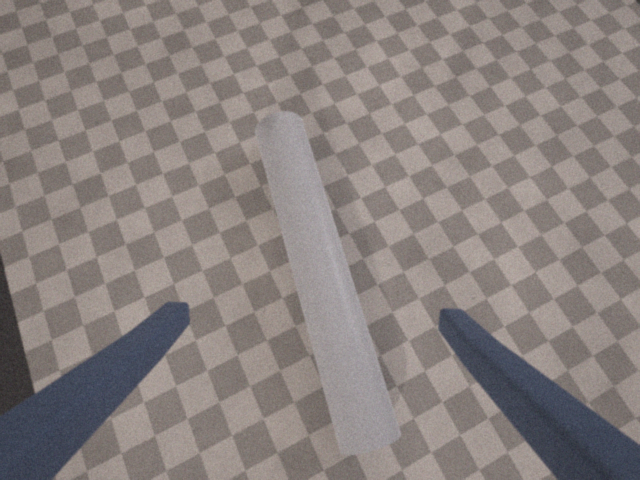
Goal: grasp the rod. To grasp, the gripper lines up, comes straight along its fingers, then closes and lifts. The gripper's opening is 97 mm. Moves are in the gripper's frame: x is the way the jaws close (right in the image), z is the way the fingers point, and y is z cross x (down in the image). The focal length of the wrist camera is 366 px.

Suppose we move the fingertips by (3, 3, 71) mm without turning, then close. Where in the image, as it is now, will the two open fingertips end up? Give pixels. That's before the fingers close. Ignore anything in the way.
(236, 269) and (403, 273)

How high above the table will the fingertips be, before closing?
38 mm

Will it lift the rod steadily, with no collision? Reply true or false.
false

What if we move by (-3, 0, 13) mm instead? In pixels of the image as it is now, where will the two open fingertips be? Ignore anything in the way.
(192, 301) and (420, 306)

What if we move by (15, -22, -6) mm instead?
(223, 266) and (492, 272)
